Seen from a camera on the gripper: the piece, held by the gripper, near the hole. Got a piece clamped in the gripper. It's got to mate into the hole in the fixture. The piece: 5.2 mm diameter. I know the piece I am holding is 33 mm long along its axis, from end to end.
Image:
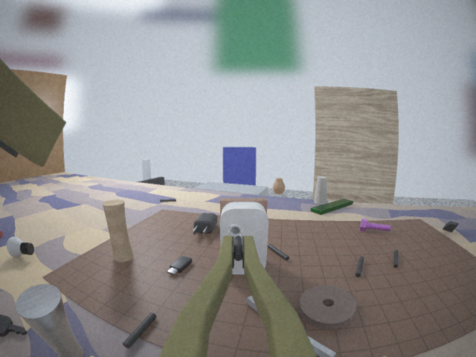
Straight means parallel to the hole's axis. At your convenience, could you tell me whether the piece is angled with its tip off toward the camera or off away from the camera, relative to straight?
Away
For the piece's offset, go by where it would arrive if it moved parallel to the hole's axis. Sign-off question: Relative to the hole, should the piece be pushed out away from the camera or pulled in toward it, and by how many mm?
In toward the camera, 2.3 mm
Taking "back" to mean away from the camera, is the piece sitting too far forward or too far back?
too far back
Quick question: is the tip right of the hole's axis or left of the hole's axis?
right
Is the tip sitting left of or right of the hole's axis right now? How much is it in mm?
2.1 mm right
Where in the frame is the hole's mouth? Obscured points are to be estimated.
(235, 231)
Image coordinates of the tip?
(238, 238)
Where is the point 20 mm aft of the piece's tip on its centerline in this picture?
(238, 249)
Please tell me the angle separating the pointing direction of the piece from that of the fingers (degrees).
10
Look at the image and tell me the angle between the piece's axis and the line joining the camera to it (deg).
21
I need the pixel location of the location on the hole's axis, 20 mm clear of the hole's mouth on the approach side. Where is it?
(235, 242)
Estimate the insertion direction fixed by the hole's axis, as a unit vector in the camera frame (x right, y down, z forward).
[0.00, -0.15, 0.99]
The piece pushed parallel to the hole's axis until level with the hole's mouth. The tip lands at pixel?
(238, 233)
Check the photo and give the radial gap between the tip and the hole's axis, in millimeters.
3.1
